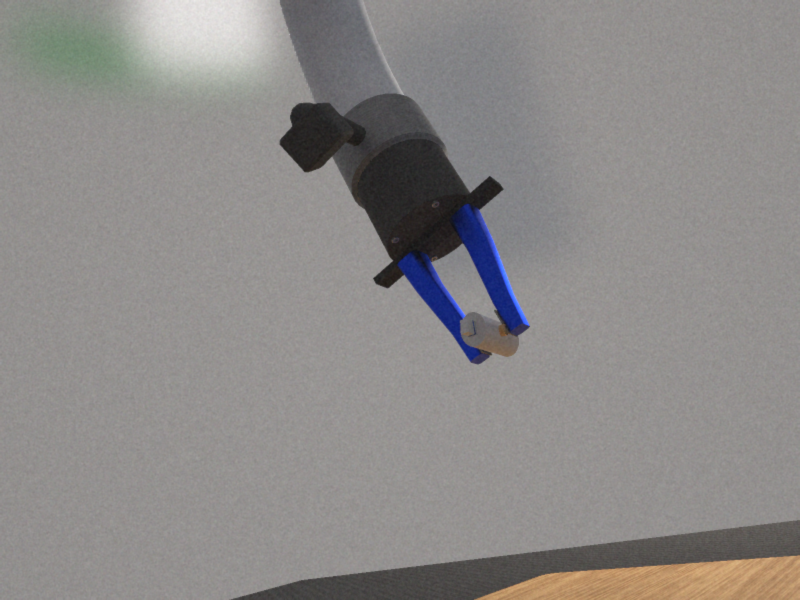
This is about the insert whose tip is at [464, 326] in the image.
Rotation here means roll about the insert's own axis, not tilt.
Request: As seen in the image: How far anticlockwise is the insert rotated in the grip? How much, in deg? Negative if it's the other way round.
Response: -19
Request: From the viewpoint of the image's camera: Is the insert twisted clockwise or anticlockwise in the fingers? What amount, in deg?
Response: Clockwise, 19 degrees
